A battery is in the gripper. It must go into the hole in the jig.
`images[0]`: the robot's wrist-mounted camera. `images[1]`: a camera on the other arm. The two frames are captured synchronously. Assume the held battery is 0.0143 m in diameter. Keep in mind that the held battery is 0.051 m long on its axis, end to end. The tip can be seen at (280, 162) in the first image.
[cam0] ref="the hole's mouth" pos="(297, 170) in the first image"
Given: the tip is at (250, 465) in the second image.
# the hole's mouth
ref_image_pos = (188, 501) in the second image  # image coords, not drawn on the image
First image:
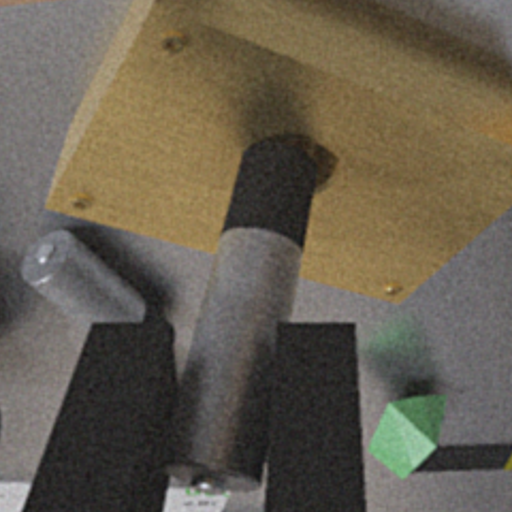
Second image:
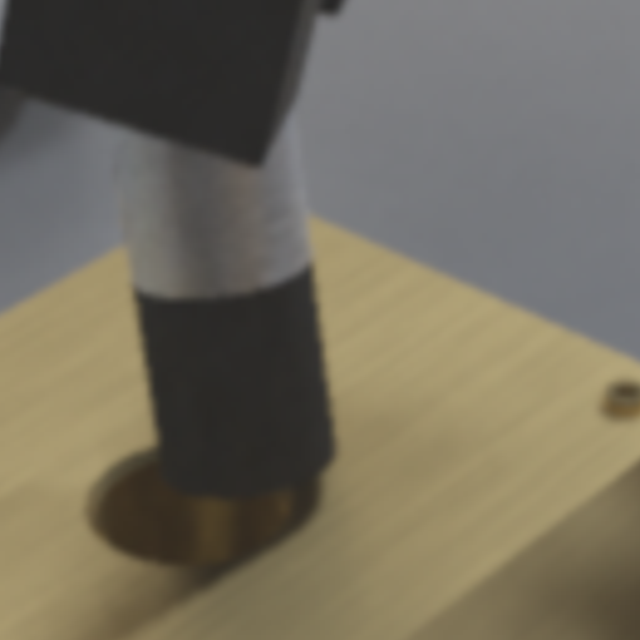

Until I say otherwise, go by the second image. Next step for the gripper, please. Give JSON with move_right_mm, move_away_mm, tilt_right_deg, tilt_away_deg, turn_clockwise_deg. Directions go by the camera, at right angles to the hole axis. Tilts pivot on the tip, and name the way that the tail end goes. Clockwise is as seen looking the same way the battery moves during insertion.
{"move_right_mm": -5.1, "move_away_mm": -1.9, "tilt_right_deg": 4, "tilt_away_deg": -14, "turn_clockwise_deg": 0}
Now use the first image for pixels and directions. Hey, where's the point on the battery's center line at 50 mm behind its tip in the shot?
(209, 479)
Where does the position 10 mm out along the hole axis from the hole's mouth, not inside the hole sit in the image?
(299, 214)
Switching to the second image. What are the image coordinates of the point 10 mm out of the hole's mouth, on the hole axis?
(181, 397)
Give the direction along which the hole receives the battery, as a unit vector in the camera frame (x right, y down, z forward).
[0.00, 0.83, 0.56]
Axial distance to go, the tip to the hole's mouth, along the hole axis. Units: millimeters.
2 mm
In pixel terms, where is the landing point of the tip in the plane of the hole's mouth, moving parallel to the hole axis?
(251, 482)
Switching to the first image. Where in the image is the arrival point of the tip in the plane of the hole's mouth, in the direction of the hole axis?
(279, 155)
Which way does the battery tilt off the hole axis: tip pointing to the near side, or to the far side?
Near side
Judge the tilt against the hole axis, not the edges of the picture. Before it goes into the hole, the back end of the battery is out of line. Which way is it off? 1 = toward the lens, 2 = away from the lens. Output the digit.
2
